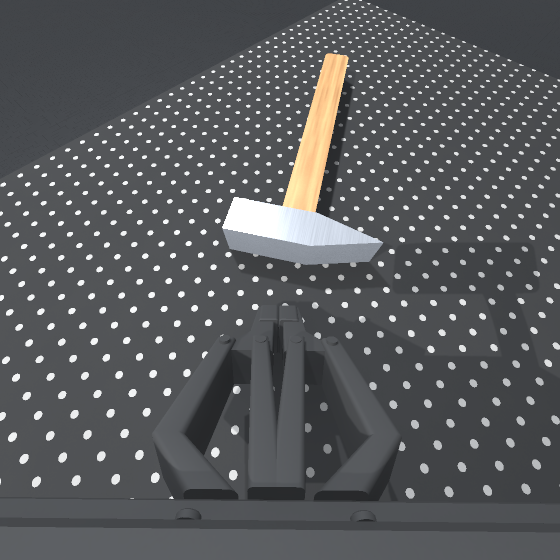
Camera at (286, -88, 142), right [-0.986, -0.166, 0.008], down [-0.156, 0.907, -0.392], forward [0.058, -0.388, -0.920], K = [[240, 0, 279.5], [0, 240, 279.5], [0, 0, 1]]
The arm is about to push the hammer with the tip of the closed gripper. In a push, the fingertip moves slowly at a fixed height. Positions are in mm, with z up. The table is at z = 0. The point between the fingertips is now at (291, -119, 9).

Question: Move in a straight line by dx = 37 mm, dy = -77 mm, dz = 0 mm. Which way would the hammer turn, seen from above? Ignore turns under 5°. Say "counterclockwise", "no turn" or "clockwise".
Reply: clockwise
